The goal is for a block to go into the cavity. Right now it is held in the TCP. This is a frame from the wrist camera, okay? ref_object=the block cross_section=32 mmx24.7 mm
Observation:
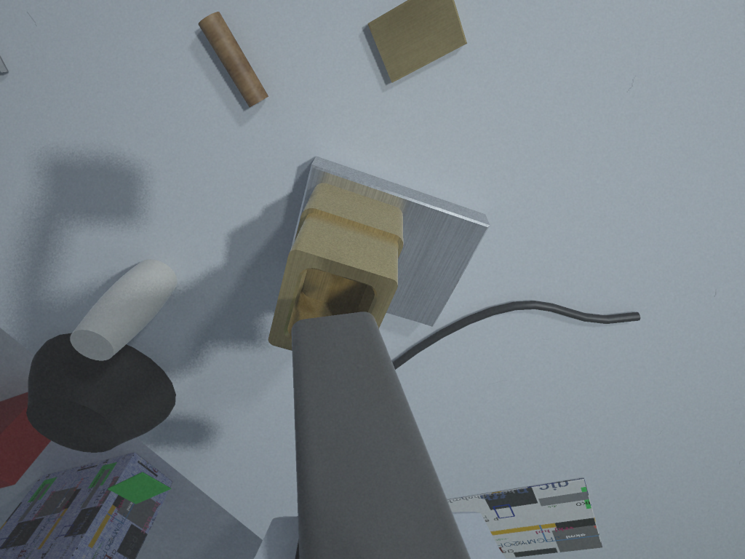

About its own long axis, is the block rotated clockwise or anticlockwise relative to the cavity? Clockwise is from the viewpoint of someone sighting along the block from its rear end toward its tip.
Anticlockwise

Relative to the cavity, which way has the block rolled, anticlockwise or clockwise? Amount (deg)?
Anticlockwise, 19 deg

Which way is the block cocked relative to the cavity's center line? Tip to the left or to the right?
Left

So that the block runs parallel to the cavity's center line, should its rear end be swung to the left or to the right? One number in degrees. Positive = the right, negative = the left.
-13

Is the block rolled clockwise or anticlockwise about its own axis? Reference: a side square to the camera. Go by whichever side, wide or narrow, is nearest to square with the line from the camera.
Clockwise

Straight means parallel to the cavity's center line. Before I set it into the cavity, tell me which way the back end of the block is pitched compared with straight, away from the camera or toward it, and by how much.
Toward the camera by 11°

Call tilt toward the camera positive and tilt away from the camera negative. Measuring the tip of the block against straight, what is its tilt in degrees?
-11°
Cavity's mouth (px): (328, 314)
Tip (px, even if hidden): (336, 358)
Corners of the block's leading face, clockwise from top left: (292, 321), (372, 311), (374, 390), (303, 402)
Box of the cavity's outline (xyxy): [284, 267, 377, 355]
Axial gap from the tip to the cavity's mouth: 20.7 mm
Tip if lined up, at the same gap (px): (318, 357)
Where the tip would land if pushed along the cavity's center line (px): (344, 316)
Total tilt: 17 deg
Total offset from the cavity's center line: 5.5 mm
